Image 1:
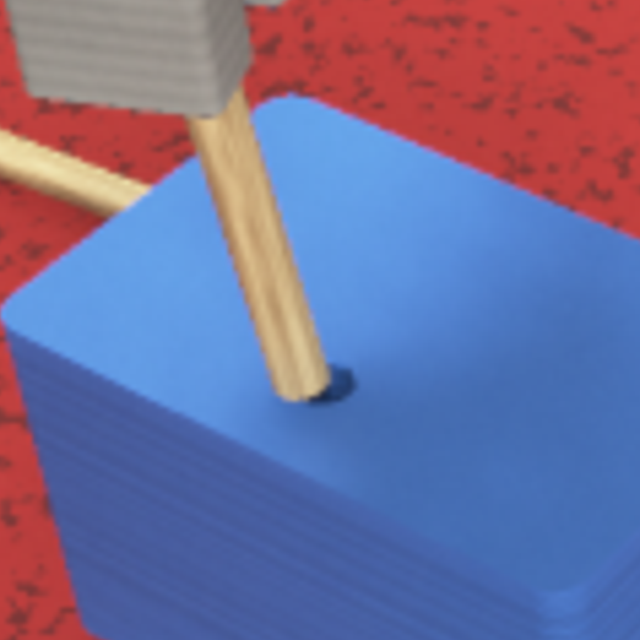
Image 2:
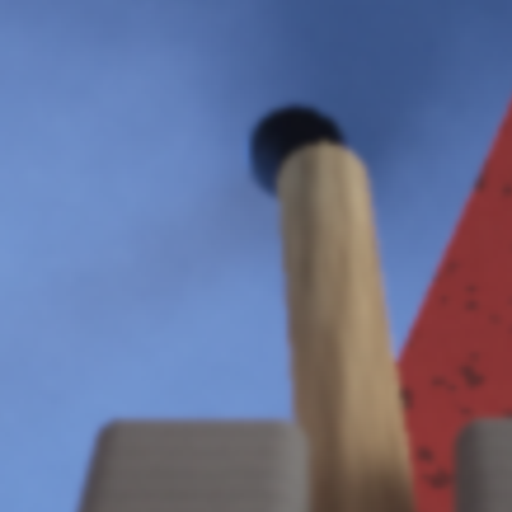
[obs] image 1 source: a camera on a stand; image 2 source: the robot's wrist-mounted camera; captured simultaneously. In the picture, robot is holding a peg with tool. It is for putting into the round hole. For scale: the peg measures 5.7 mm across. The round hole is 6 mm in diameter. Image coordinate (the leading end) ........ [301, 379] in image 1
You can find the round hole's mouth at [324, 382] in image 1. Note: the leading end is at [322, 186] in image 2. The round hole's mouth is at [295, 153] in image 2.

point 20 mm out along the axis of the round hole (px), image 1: [298, 224]
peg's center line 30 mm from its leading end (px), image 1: [227, 145]
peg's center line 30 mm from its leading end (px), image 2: [347, 418]
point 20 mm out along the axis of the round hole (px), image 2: [284, 266]
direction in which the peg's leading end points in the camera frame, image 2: [-0.06, -0.39, 0.92]
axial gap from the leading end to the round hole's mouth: 1.6 mm
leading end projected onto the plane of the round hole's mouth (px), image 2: [323, 177]
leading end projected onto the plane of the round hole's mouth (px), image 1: [303, 391]
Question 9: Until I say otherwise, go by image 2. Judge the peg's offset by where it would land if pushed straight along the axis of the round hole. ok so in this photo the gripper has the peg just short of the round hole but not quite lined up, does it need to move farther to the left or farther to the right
farther to the left
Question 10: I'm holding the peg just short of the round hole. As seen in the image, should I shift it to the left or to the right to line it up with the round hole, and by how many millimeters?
To the left, 1.9 mm
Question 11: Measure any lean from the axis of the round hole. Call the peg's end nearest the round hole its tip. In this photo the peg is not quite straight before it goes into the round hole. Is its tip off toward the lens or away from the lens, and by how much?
Toward the lens, 4.4°
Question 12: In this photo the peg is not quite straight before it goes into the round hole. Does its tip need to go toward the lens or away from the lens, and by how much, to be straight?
Away from the lens, 4.4°
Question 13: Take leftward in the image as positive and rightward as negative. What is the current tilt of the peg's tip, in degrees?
4.0°
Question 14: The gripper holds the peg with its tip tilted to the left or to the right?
The tip is tilted to the left.
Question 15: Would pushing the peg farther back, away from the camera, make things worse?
Yes
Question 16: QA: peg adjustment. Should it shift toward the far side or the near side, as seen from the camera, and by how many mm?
Near side, 1.5 mm
